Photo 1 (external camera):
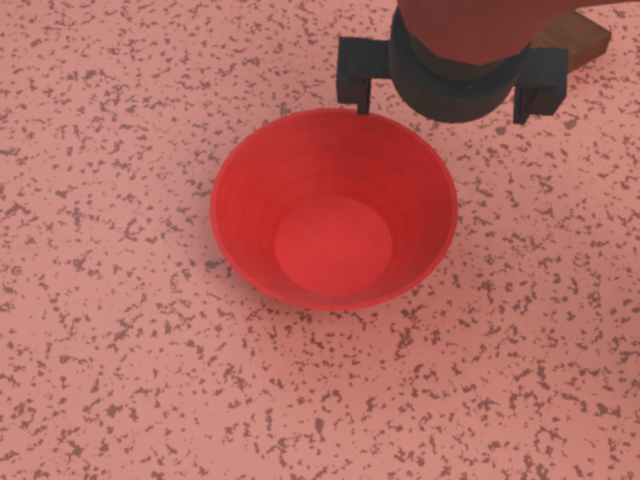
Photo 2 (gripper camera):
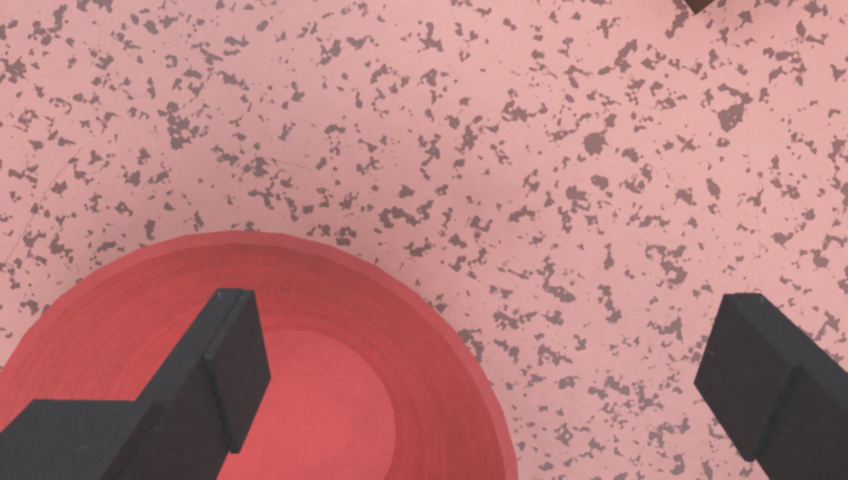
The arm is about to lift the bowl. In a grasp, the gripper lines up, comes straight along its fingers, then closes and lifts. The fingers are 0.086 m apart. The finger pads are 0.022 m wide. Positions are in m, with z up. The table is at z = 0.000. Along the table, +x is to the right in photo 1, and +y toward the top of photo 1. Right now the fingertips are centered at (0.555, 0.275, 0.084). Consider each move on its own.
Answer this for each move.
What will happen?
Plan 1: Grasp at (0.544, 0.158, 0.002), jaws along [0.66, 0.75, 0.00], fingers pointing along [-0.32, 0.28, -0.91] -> A finger hits the table on the way in.
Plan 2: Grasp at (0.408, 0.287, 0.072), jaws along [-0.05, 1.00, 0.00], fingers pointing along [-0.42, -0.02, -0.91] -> The fingers miss it, and close on air.
